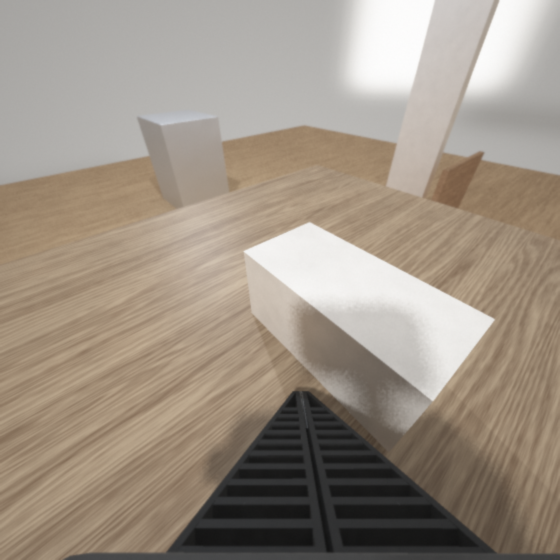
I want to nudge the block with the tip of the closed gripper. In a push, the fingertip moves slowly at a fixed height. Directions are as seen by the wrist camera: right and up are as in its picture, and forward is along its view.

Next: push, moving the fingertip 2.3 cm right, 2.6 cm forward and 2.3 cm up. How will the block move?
It slides along with almost no turn.

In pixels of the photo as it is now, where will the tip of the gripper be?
[330, 347]

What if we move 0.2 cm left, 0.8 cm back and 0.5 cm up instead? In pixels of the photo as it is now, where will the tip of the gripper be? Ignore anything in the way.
[298, 397]

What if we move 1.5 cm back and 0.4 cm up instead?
[303, 404]
